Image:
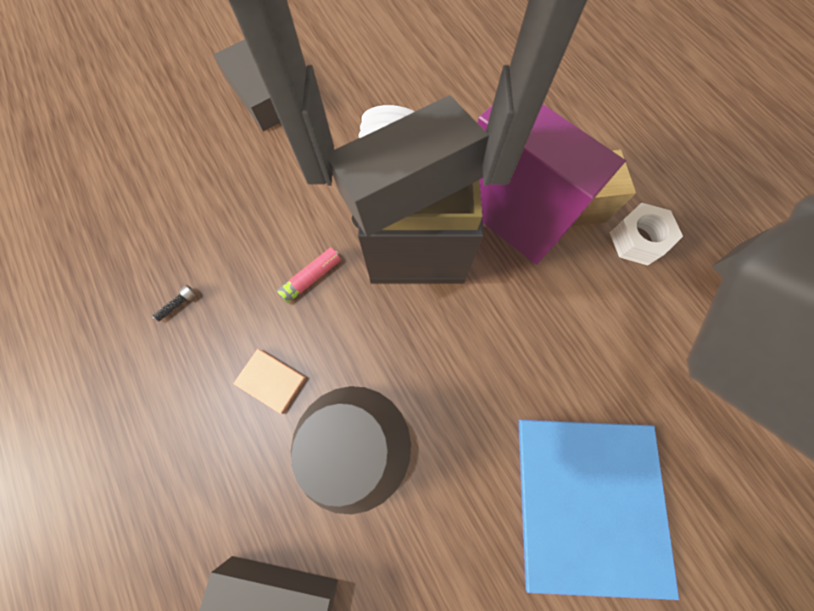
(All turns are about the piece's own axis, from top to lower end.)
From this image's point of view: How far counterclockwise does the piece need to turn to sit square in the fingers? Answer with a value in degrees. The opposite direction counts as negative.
-29
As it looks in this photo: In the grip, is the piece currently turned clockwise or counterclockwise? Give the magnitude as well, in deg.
29 degrees counterclockwise
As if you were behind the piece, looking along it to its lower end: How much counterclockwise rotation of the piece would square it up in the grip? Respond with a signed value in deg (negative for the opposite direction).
-29
